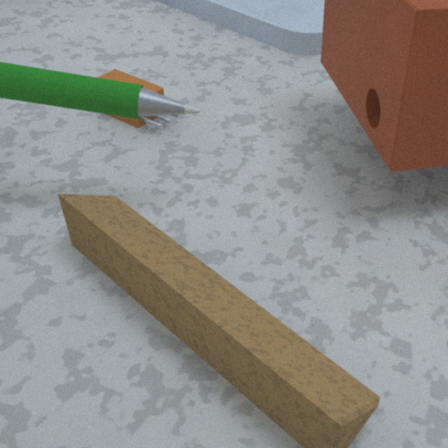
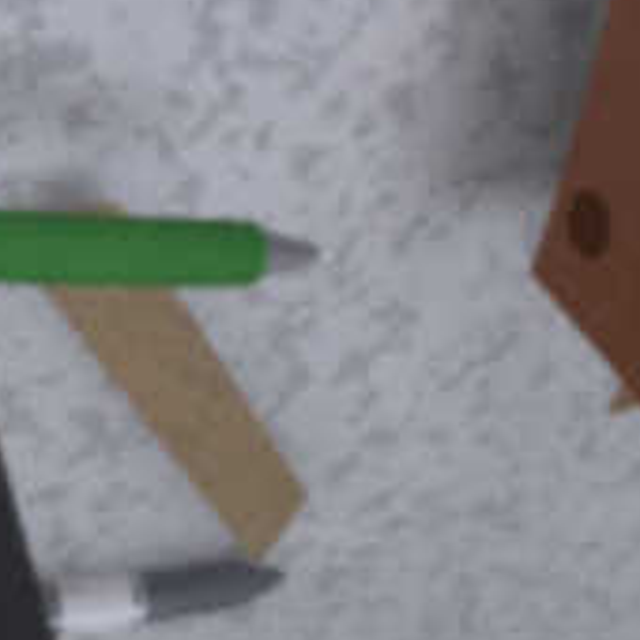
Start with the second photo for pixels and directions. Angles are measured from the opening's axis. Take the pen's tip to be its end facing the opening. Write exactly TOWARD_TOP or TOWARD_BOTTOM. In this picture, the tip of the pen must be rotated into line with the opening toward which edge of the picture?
TOWARD_TOP
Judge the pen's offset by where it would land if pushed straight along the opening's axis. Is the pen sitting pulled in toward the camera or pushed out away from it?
Pulled in toward the camera, 4.4 mm.
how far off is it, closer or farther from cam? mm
closer, 4.4 mm
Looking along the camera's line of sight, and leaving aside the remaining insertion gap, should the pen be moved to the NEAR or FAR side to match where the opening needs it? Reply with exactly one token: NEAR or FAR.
FAR
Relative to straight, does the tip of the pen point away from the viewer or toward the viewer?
away
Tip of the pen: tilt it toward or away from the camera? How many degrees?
Toward, 15°
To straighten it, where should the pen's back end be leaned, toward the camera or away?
It should be leaned away from the camera.
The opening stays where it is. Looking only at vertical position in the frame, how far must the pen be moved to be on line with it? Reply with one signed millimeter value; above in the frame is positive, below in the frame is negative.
-2.2 mm
